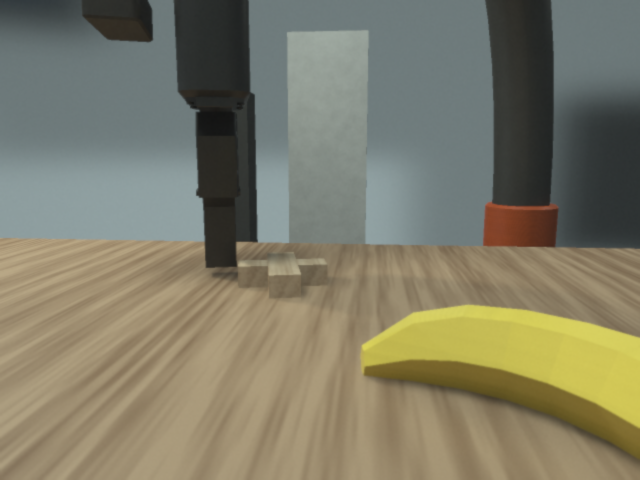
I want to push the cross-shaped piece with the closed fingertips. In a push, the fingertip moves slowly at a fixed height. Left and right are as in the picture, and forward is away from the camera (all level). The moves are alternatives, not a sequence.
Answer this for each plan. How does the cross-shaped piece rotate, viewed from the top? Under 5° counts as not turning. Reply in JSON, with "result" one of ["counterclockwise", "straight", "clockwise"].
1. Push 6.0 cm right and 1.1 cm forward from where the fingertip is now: {"result": "clockwise"}
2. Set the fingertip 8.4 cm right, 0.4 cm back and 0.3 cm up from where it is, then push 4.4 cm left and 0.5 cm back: {"result": "counterclockwise"}
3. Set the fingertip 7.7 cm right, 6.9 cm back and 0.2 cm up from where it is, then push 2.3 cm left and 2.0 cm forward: {"result": "clockwise"}
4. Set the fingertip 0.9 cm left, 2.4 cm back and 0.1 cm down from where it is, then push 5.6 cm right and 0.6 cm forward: {"result": "clockwise"}
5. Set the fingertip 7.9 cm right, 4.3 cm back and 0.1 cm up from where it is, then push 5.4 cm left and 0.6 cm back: {"result": "clockwise"}
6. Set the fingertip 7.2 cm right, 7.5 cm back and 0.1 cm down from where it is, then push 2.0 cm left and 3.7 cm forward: {"result": "clockwise"}
